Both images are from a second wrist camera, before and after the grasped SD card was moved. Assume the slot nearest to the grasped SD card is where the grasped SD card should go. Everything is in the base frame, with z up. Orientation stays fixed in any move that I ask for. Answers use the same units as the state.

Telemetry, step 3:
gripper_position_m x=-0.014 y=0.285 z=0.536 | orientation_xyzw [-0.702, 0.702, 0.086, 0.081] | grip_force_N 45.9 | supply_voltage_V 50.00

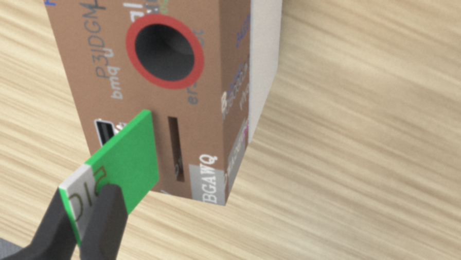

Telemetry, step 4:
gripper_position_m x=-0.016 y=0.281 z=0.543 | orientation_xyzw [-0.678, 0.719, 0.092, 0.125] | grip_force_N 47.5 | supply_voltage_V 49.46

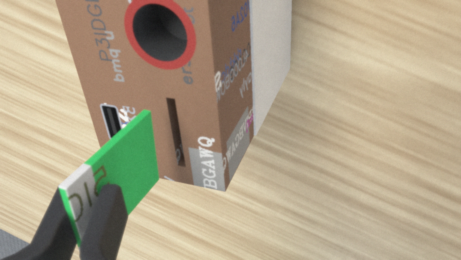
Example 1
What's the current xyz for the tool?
x=-0.016 y=0.281 z=0.543
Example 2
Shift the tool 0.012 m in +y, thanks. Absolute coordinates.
x=-0.016 y=0.293 z=0.543
